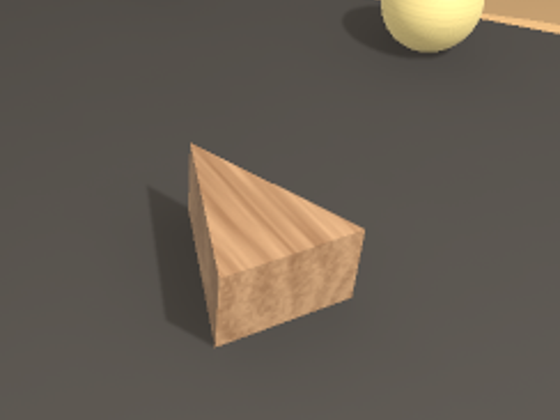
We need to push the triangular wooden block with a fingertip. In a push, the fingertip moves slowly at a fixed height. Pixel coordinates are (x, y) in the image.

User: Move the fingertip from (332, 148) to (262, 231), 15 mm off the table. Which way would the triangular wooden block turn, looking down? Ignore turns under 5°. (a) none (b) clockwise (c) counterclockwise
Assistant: a
